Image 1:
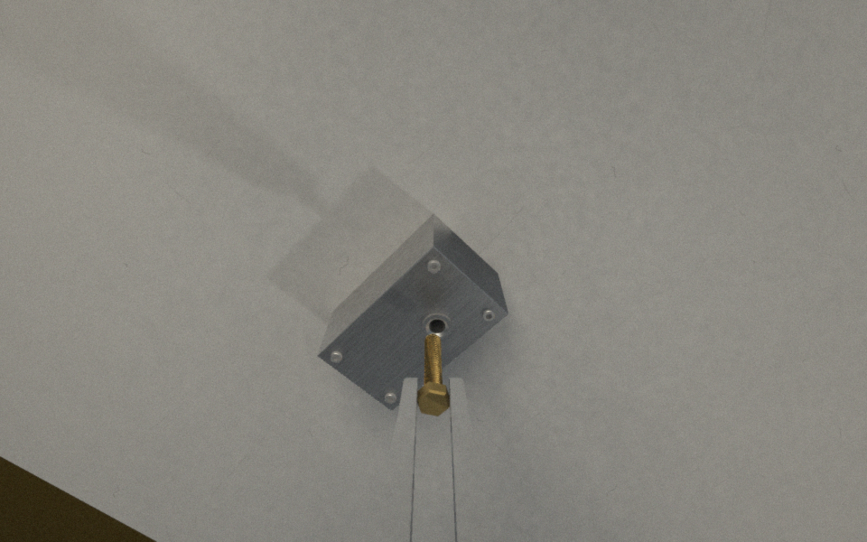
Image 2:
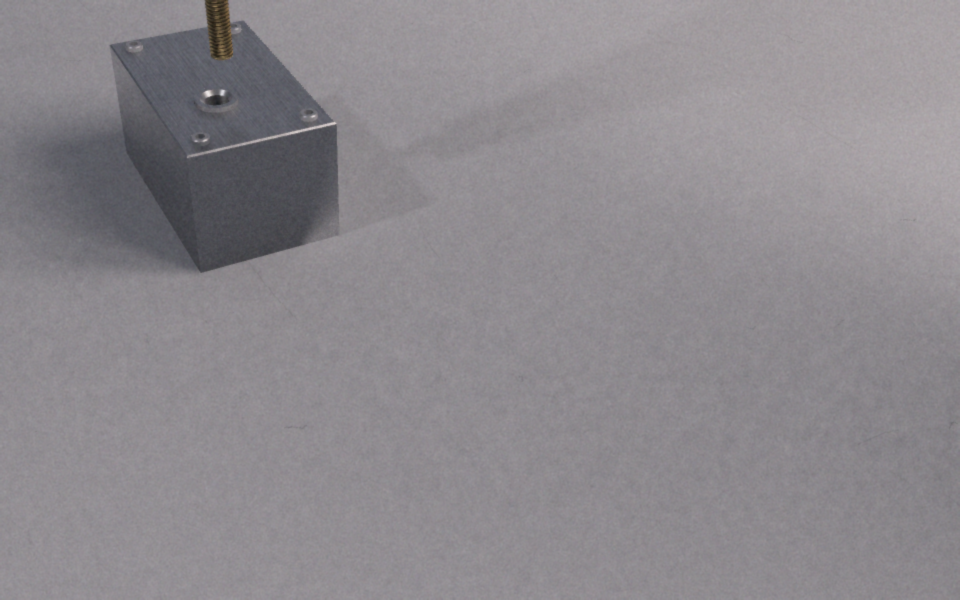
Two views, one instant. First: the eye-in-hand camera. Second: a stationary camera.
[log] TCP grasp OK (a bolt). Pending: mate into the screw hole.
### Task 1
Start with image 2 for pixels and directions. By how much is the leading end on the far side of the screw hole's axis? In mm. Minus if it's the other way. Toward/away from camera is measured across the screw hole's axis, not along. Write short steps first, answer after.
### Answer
Image 2: leading end at [221, 55], screw hole at [216, 97]
Image 1: leading end at [432, 340], screw hole at [437, 327]
Let g be the gap along the axis, d the offset away from image 2's camera, and s the offset to the right in image 2
s ≈ 2.5 mm
In image 2 it looks 10.5 mm out along the axis: 0.88 g + 0.48 d = 10.5
In image 1 it looks -1.7 mm across the axis (right is positive): -0.89 d - 0.46 s = -1.7
Solving: g = 11.6 mm, d = 0.6 mm
=> 0.6
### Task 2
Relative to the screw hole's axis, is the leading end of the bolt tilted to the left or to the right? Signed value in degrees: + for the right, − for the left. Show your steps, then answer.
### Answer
Leading end at [221, 55]
10 mm back along its center line: [218, 19]
If it were straight, that would be at [218, 19]
The difference has a component of 0.2 px to the left
At about 4.03 px/mm, that's 0.2 / 4.03 = 0.0 mm
Its tail end leans asin(0.0 / 10) = 0° that way
=> 0
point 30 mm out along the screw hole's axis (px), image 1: [437, 375]
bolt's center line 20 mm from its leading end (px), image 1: [433, 374]
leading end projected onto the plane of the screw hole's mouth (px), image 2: [225, 95]
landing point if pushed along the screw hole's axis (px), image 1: [432, 323]
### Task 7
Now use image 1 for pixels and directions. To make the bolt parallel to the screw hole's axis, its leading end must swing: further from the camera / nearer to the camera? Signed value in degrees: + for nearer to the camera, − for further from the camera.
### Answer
0
